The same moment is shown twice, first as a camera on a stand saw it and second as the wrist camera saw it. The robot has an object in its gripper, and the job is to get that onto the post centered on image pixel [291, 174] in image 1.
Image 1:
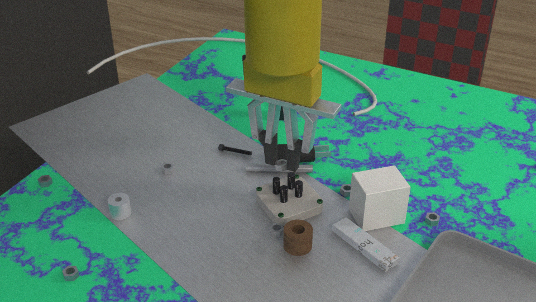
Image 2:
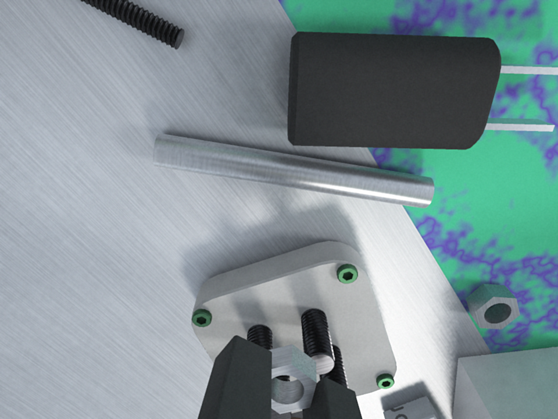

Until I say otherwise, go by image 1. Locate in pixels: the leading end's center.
(282, 168)

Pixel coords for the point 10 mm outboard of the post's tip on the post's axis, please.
(291, 166)

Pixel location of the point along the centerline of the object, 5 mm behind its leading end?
(281, 164)

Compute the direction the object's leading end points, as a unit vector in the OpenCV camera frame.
[0.10, 0.87, 0.49]

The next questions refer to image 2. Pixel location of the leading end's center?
(286, 367)

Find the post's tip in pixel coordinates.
(320, 364)

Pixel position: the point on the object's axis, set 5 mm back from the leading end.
(285, 383)

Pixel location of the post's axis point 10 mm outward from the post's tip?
(325, 399)

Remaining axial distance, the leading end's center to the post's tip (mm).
4.9 mm

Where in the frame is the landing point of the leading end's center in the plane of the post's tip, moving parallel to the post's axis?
(286, 351)

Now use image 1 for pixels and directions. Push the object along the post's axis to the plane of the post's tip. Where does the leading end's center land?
(282, 172)

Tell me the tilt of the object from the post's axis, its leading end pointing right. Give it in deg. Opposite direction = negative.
+6

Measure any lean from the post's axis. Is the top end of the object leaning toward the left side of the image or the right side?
Left side

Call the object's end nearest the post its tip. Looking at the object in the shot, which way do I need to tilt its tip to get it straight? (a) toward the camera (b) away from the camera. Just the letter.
b

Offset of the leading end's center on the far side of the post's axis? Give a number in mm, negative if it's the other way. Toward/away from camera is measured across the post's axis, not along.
+3.2
